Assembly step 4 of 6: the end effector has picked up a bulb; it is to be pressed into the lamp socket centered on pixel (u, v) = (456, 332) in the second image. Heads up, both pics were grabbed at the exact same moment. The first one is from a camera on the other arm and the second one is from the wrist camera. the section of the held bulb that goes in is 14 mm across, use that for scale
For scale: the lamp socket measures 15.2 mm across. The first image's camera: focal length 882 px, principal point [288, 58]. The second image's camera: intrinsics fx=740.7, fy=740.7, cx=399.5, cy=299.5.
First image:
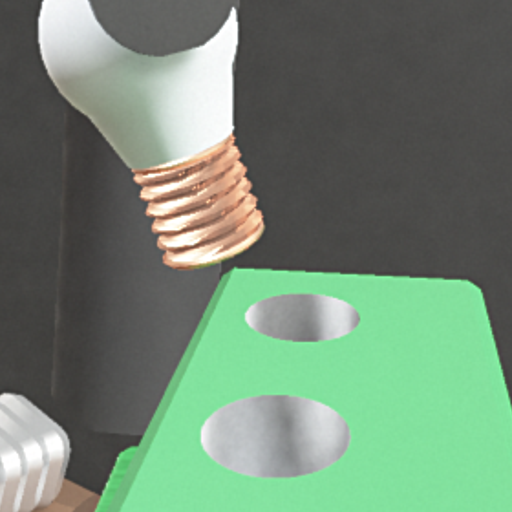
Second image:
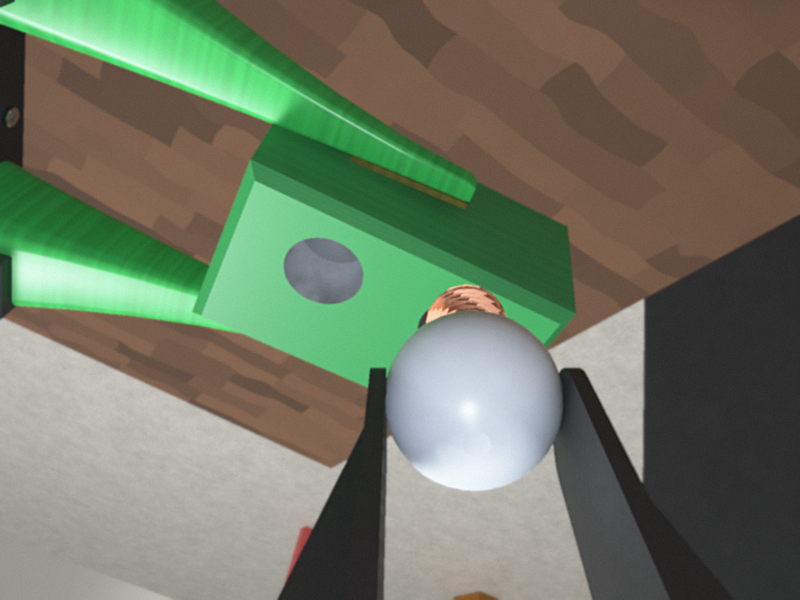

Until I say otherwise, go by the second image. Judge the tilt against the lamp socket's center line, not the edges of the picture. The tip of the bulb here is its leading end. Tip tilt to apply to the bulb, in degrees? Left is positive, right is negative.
-3°

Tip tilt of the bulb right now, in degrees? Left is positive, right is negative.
+3°

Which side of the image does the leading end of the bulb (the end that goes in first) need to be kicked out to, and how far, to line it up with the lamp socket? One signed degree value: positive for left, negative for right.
-3°

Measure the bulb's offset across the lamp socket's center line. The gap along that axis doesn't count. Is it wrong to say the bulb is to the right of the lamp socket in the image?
No

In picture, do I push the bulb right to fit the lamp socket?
No

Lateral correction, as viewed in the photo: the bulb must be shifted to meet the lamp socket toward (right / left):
Left

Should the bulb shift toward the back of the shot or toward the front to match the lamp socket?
Toward the back

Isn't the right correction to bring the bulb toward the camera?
No

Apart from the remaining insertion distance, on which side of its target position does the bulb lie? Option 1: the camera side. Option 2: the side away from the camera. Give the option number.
1

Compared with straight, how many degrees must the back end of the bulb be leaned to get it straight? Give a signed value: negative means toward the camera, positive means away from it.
+18°

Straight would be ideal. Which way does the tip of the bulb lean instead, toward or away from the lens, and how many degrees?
Away from the lens, 18°

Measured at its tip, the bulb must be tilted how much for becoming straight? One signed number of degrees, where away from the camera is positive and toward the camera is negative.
-18°
